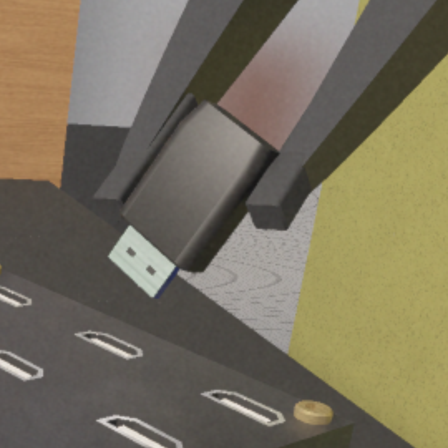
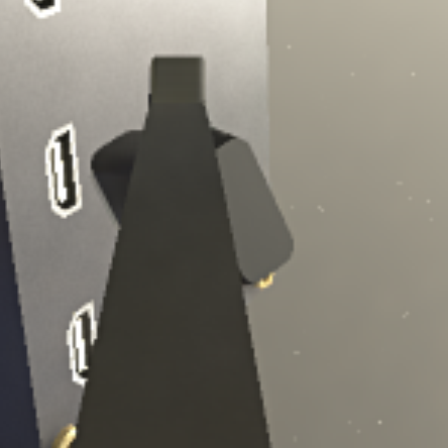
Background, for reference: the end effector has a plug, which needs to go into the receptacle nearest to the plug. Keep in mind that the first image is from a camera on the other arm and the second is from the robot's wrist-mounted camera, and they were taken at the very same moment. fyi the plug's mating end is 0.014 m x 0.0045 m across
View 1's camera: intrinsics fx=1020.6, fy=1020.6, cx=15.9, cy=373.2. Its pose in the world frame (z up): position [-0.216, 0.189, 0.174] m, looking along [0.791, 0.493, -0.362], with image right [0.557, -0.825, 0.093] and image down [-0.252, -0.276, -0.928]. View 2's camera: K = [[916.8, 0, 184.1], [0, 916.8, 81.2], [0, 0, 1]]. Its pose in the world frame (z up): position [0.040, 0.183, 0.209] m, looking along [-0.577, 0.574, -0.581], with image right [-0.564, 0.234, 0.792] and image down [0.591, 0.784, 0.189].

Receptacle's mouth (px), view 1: (111, 344)
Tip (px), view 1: (134, 278)
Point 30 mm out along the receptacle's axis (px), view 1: (130, 205)
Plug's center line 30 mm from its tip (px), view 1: (220, 158)
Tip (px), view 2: (113, 197)
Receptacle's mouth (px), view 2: (62, 173)
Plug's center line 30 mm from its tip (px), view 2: (215, 207)
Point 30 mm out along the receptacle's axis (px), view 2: (202, 221)
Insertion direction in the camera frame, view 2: [-0.79, -0.19, 0.58]
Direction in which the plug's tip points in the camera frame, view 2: [-0.52, 0.06, 0.85]
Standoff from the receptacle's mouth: 14.6 mm
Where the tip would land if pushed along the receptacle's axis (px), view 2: (49, 174)
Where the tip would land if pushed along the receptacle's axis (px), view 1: (125, 343)
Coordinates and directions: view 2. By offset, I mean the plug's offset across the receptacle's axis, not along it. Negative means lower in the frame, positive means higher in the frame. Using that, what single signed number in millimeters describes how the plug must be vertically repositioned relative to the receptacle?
+1.0 mm
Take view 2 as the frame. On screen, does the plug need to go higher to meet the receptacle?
Yes
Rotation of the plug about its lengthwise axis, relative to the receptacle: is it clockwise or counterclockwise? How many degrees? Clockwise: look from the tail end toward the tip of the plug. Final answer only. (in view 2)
Counterclockwise, 9 deg
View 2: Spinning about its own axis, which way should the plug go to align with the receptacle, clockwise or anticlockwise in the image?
It should go clockwise.
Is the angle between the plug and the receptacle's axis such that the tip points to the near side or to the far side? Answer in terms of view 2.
Far side
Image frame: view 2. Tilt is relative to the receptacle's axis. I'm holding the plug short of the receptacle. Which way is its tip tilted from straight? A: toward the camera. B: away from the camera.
B
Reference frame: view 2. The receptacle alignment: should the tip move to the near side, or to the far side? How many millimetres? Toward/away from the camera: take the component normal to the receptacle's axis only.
Far side, 3.1 mm
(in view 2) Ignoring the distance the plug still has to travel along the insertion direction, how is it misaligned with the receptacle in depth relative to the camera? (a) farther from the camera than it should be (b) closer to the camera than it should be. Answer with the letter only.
b
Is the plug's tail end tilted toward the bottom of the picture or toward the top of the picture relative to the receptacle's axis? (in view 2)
Up
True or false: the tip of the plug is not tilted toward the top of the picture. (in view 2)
True
